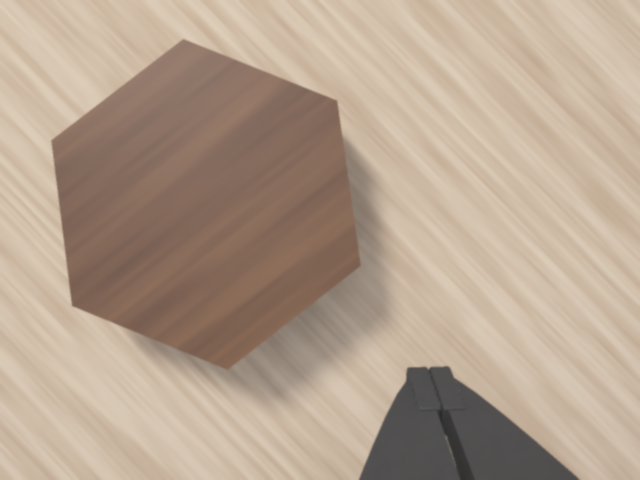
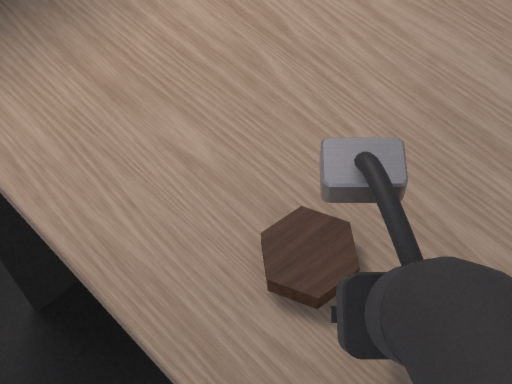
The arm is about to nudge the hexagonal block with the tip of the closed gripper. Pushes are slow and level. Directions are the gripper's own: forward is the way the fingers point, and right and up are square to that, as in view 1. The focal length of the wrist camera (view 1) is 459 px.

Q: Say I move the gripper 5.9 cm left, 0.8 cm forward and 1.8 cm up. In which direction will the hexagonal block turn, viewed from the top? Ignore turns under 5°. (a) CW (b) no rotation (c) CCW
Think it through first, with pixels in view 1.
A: The push goes from (427, 379) to (223, 316).
In view 1, it goes mostly left.
The center of mass is at (214, 206).
The push's line passes below the center of mass.
Pushing left, below the center of mass, turns it clockwise.
Answer: a
